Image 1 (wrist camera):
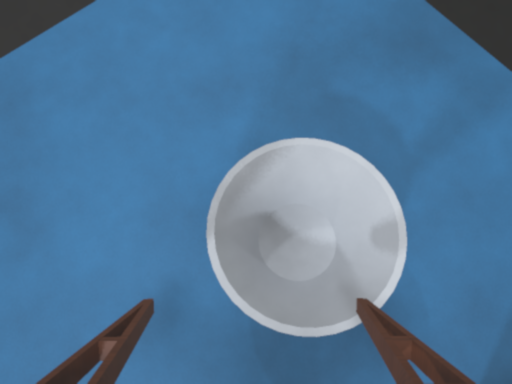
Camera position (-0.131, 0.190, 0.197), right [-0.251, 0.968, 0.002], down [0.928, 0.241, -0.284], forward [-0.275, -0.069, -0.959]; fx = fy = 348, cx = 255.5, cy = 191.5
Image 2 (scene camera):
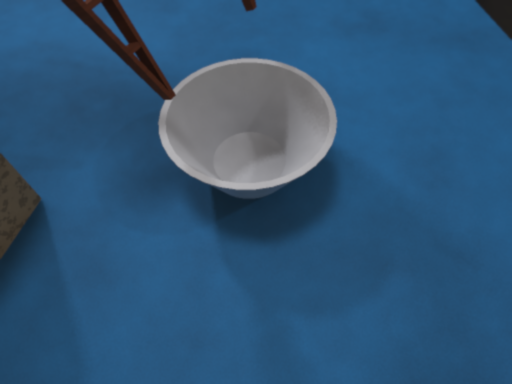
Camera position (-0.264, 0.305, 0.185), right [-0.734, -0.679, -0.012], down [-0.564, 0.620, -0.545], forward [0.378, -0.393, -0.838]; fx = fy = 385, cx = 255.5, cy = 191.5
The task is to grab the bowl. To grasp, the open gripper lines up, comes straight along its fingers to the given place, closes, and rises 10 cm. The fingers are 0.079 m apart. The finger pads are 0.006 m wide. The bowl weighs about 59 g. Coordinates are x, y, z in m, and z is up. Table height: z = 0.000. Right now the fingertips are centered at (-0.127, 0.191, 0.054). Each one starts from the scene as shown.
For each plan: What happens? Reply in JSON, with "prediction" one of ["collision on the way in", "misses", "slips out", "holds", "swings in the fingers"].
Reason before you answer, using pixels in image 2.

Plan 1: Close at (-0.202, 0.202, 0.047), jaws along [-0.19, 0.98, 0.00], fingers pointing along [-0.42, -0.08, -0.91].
Open fingertips: (267, 203) and (347, 91)
Their height above the table: 0.047 m
Way in: clear.
Between the pads: nothing. They close 0.006 m short of it.
Answer: {"prediction": "misses"}

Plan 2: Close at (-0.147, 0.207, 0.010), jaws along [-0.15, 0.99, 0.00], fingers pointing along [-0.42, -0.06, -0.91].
Open fingertips: (183, 184) and (263, 99)
Their height above the table: 0.010 m
Way in: clear.
The fingers overlap it by 0.035 m from their tips.
They meet a corner or a slope.
That's too steep for friction to hold.
Answer: {"prediction": "slips out"}
